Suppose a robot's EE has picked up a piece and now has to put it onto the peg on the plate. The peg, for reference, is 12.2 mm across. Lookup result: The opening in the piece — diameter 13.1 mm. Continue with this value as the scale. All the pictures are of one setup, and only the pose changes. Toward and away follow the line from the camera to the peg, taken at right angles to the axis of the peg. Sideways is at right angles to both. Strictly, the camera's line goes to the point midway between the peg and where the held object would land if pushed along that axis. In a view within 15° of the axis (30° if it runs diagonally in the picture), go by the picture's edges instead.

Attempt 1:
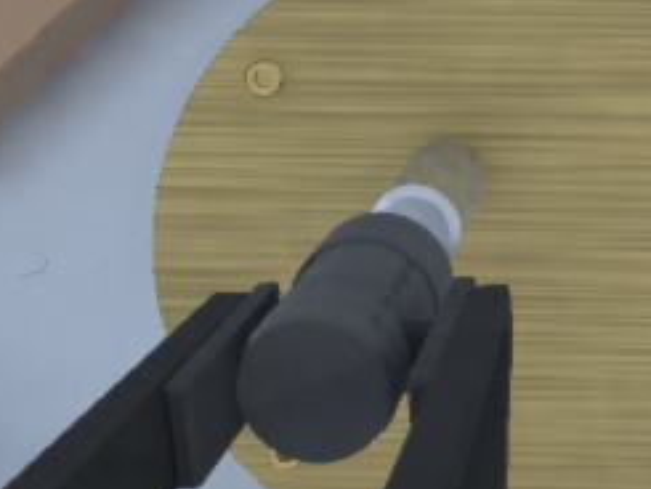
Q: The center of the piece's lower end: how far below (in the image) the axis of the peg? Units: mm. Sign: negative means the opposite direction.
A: 0

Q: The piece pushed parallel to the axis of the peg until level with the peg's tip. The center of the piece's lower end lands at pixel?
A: (413, 232)

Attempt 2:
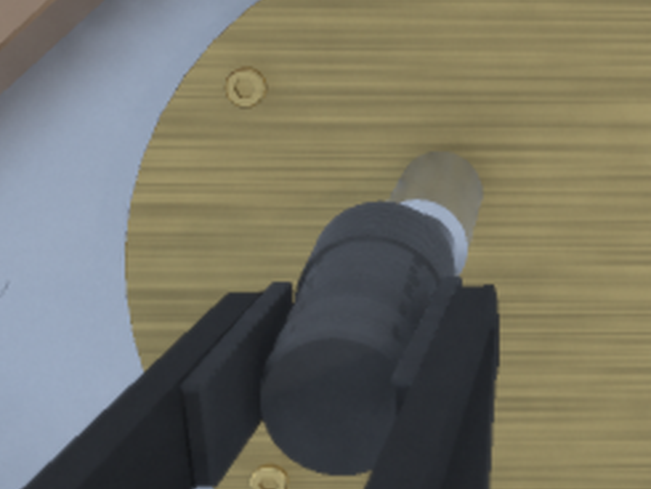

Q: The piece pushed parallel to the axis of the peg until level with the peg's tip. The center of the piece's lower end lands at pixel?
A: (395, 243)

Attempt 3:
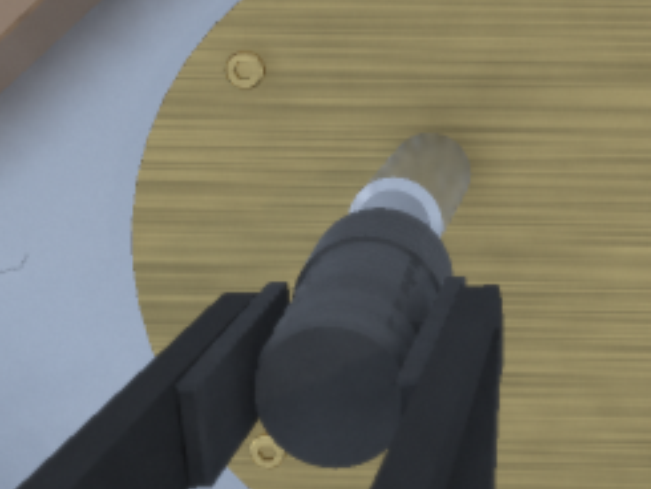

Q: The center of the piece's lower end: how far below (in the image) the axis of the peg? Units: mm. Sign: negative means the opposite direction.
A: 1

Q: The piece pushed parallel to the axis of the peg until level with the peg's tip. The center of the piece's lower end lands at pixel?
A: (408, 234)

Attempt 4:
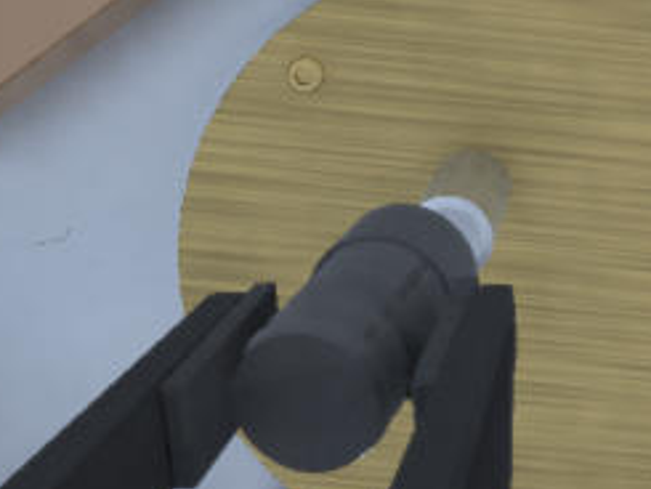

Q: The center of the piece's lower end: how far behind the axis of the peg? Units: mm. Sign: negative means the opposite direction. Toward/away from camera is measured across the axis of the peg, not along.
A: -4

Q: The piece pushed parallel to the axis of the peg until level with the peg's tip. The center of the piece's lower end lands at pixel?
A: (441, 209)

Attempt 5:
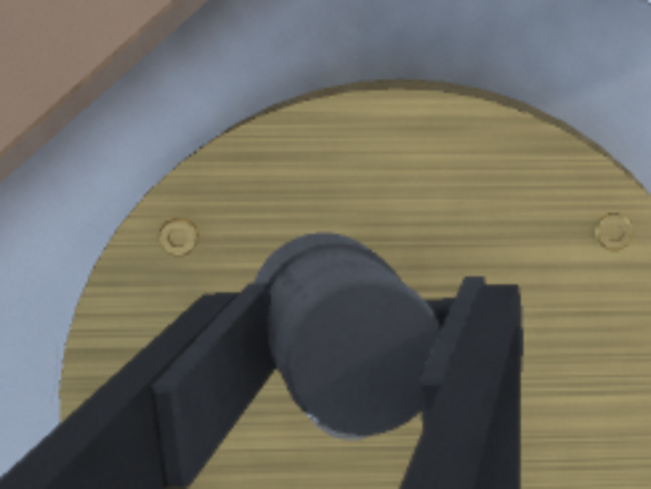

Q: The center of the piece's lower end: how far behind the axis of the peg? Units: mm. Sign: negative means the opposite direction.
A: -16

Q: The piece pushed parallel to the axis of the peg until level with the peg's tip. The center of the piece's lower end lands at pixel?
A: (336, 270)
